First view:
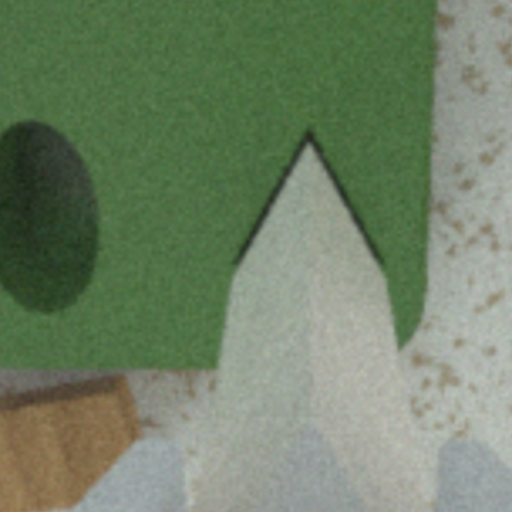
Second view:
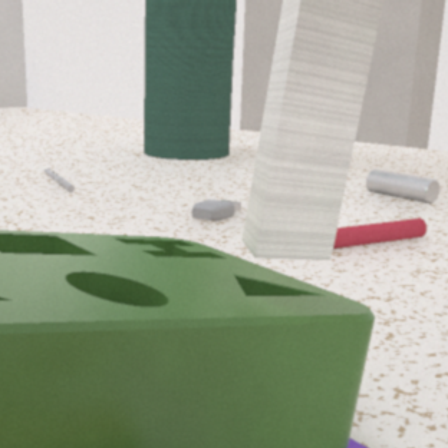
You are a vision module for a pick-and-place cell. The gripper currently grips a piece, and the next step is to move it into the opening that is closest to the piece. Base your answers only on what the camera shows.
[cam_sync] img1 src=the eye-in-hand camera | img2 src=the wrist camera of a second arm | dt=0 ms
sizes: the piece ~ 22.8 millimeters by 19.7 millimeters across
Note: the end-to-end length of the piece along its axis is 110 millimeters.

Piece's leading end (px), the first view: (308, 235)
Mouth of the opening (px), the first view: (309, 220)
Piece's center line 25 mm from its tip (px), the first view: (309, 282)
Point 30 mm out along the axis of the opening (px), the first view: (308, 271)
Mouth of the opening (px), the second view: (268, 288)
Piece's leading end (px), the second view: (275, 252)
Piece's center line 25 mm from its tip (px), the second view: (295, 144)
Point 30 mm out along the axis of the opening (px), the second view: (291, 159)
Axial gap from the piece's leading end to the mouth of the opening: 8.5 mm
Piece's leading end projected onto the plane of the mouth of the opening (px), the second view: (269, 288)
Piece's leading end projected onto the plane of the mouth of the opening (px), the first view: (309, 221)
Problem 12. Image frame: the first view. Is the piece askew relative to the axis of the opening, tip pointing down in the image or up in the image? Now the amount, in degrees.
1 degree up
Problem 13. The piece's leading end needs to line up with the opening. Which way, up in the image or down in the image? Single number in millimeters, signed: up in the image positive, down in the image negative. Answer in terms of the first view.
0.2
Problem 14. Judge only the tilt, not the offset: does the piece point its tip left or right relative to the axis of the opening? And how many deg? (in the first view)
0 degrees
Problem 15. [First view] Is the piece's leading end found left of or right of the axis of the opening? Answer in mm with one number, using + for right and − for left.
0.0
